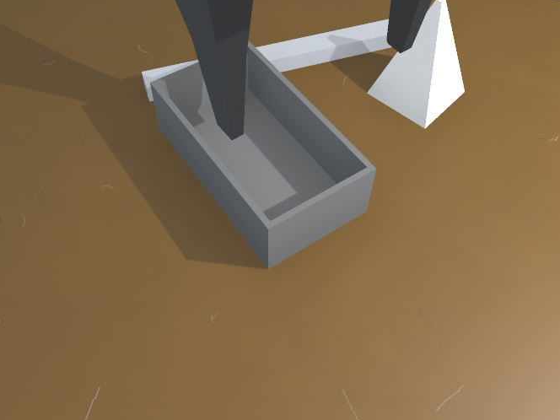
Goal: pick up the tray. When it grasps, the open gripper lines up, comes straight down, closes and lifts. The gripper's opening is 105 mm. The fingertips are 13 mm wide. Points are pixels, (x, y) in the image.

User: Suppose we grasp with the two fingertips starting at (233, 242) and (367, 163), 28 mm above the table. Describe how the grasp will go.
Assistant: It's held firmly, and lifts cleanly.
